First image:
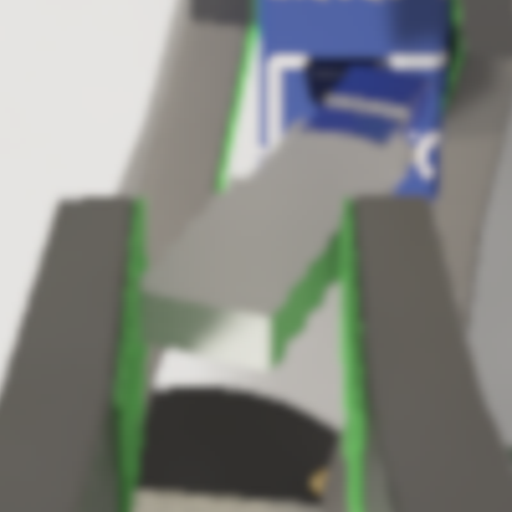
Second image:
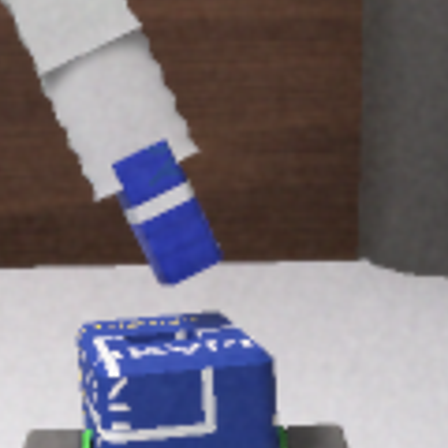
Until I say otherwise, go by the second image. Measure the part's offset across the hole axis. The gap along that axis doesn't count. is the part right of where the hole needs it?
yes
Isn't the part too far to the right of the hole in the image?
Yes
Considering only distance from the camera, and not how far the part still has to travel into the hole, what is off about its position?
It is too far from the camera
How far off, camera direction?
3.1 mm too far from the camera.
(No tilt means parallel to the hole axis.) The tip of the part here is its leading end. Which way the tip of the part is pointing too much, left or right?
It points too much to the right.
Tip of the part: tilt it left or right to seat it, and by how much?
Left by 22°
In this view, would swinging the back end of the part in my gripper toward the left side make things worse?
Yes
